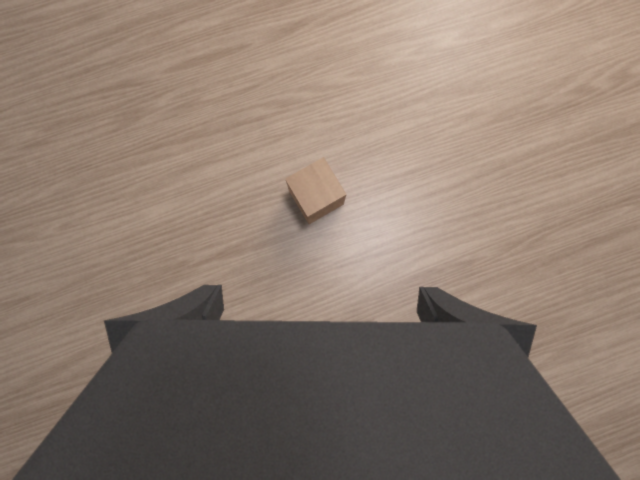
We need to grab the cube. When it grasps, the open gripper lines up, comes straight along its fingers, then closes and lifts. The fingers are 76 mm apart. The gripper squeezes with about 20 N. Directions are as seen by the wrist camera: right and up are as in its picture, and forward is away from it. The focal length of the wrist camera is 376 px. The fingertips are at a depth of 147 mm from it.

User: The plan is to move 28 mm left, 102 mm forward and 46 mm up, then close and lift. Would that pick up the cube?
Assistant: No.

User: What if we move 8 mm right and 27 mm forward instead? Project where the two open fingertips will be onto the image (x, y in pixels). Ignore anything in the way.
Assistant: (254, 288) and (418, 289)

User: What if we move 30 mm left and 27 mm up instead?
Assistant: (146, 227) and (341, 229)

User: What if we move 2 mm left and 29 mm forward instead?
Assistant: (234, 287) and (396, 289)

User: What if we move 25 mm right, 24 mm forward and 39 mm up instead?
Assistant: (292, 202) and (459, 204)
